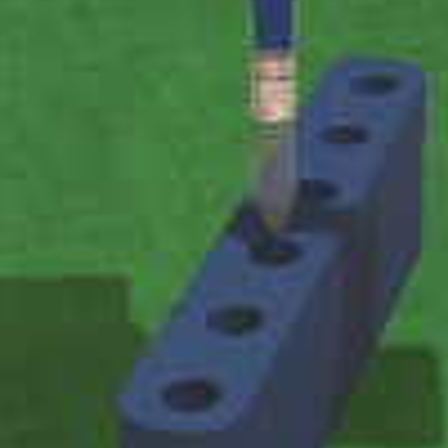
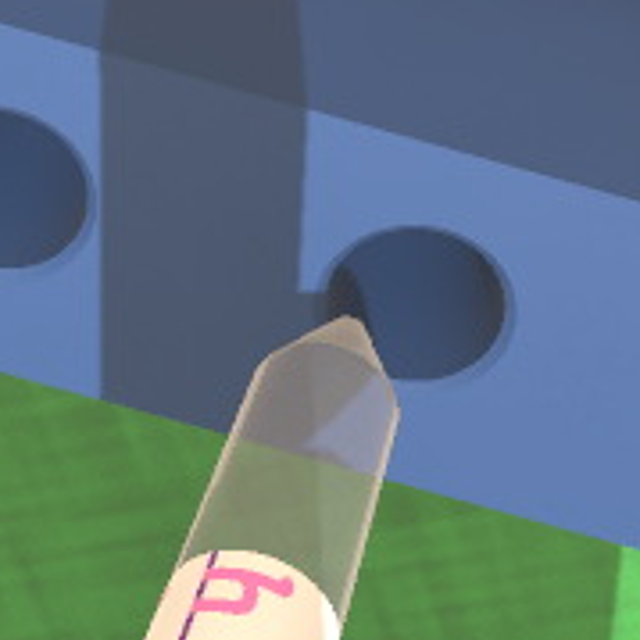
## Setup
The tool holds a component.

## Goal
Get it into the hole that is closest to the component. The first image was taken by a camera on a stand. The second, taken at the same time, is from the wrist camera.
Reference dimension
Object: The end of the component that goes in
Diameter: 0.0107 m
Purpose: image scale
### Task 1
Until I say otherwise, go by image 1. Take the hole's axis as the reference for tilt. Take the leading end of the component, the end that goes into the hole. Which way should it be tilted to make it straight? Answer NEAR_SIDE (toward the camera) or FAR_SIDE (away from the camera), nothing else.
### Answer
FAR_SIDE
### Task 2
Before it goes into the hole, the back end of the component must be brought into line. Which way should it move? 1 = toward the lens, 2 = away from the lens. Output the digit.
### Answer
1
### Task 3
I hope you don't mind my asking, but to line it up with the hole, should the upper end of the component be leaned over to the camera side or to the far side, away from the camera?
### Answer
Camera side
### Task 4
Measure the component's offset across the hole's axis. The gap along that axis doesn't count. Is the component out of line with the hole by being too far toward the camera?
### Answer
No
